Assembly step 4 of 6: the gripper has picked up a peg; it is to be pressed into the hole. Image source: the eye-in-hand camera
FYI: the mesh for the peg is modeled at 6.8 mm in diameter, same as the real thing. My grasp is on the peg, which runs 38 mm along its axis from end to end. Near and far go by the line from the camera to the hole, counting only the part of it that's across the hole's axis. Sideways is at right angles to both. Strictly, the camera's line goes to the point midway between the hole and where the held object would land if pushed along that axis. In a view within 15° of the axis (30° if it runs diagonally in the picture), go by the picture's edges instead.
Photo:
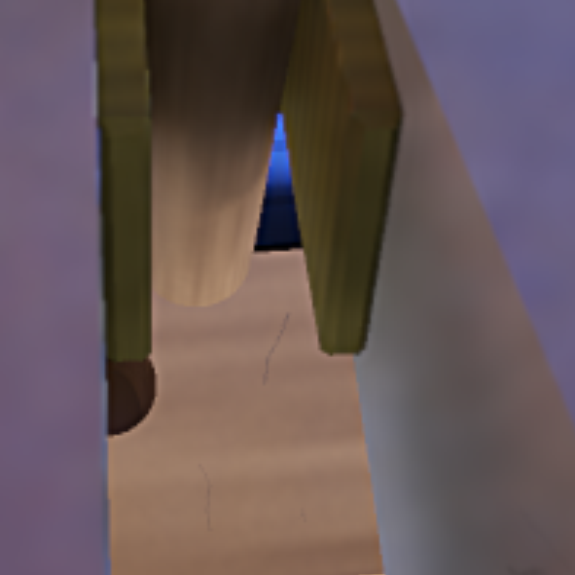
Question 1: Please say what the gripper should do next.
Tilt the peg's back end 7.5° right, pivoting on its tip. Move the peg 2 mm left and 3 mm farther from the camera. Then slide it straight in.
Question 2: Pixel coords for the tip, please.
[193, 250]
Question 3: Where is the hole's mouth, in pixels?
[105, 382]
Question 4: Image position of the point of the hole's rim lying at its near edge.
[83, 430]
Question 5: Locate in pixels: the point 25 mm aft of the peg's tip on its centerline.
[216, 27]
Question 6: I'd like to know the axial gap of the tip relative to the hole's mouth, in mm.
40 mm
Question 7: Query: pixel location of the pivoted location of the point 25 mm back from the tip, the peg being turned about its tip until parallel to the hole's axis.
[291, 44]
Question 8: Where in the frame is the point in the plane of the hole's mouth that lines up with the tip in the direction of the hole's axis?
[110, 425]
